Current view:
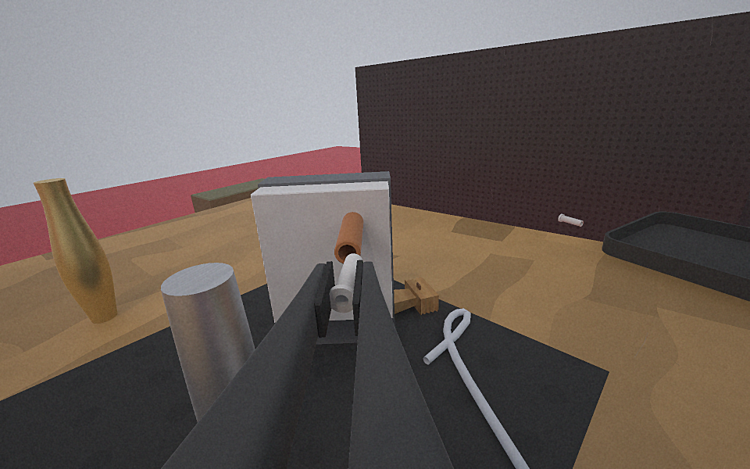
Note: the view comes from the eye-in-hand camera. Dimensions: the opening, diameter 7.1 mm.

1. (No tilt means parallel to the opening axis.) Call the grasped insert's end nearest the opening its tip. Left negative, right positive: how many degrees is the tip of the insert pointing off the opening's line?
5°
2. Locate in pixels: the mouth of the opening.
x=347, y=253
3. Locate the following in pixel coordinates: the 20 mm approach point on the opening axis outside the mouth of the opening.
x=342, y=279
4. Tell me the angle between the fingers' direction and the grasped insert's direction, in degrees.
6°
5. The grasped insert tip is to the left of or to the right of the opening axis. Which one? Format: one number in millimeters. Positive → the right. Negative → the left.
3.0
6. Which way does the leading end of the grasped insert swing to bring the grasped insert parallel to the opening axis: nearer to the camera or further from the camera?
further
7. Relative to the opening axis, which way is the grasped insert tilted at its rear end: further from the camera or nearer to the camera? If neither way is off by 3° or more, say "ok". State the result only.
further
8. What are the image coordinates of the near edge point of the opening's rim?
x=348, y=244
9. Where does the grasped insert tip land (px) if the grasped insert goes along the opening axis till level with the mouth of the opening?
x=354, y=255
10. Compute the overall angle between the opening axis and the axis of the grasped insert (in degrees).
6°
